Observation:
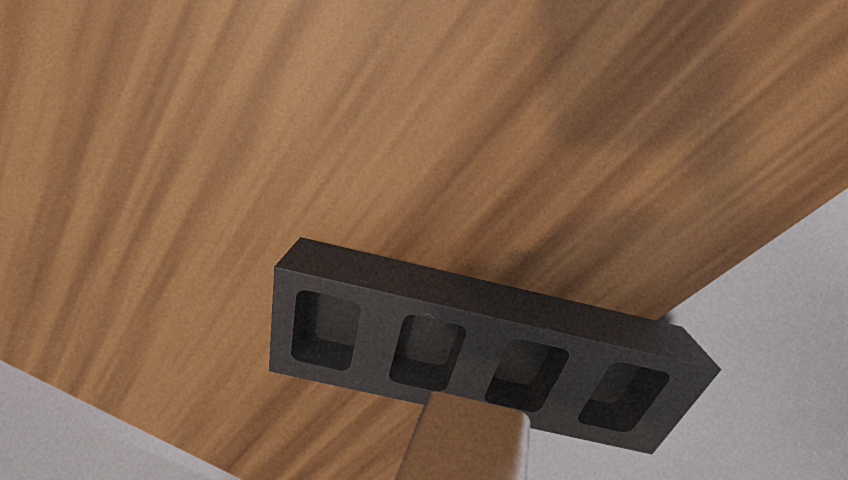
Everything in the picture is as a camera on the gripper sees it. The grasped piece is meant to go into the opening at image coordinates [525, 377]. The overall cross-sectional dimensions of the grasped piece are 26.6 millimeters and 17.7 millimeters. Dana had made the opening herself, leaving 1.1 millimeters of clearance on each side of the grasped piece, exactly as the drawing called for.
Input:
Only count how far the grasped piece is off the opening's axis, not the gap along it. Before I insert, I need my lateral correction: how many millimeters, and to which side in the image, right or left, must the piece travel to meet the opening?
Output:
15 mm, right
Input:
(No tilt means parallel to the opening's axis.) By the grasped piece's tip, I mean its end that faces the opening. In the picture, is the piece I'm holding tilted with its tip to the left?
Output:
No
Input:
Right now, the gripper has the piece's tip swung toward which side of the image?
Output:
Right
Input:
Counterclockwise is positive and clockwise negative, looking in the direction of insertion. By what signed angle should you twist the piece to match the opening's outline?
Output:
-14°
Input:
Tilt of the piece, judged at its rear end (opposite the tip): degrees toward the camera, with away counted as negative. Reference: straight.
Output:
6°
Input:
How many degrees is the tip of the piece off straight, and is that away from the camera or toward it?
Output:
6°, away from the camera
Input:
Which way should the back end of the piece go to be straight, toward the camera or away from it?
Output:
Away from the camera, by 6°.
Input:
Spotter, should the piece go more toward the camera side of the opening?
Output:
No
